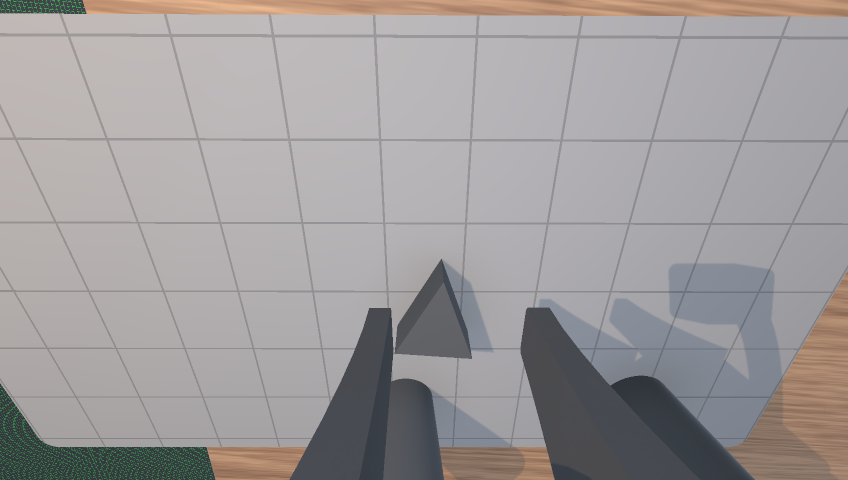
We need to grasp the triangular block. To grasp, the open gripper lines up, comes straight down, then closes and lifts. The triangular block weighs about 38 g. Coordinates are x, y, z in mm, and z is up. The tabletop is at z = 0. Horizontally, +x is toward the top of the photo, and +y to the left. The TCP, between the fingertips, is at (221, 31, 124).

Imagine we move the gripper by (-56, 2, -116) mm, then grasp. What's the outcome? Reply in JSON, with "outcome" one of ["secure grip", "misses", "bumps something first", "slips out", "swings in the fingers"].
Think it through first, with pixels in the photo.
Open fingertips: (405, 280) and (465, 280)
Their height above the table: 9 mm
Way in: clear.
The fingers overlap it by 20 mm from their tips.
Width at the pads: 19 mm
Once gripped, the pads press on it about 25° from head-on.
Weight: about 38 g
Center of mass: (435, 319), 27 mm horizontally from the middle of where it's gripped
The pads can hold that.
Answer: {"outcome": "secure grip"}

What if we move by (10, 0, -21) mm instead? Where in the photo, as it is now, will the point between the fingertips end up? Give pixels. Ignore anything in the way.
(453, 264)

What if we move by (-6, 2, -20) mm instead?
(446, 306)

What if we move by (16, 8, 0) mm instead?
(431, 283)

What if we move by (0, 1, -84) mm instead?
(440, 219)
